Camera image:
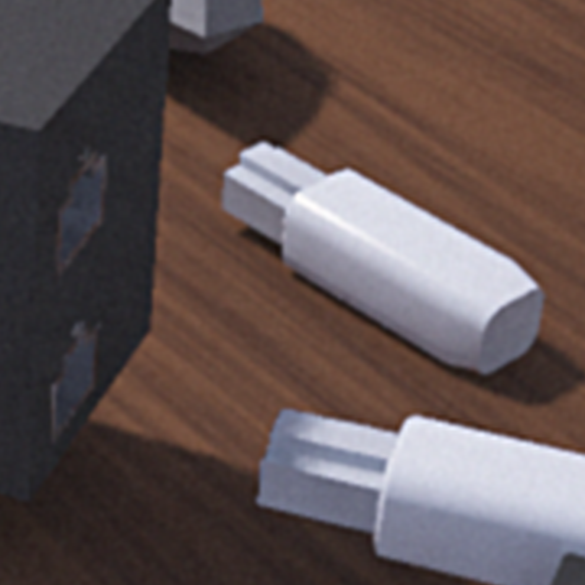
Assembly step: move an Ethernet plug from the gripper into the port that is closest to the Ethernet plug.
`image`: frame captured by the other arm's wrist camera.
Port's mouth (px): (74, 384)
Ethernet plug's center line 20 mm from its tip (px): (431, 494)
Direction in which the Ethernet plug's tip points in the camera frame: [-0.93, -0.23, 0.30]
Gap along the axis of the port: 27.0 mm
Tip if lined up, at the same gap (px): (275, 441)
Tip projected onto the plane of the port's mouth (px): (70, 398)

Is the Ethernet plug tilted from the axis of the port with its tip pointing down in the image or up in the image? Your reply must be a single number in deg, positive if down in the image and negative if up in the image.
+2

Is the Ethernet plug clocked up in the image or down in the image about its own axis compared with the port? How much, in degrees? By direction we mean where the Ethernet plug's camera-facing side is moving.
Up, 1 degree

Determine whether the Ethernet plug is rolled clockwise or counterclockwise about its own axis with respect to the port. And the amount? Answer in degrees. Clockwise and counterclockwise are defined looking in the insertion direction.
Clockwise, 1 degree
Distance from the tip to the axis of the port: 1.9 mm
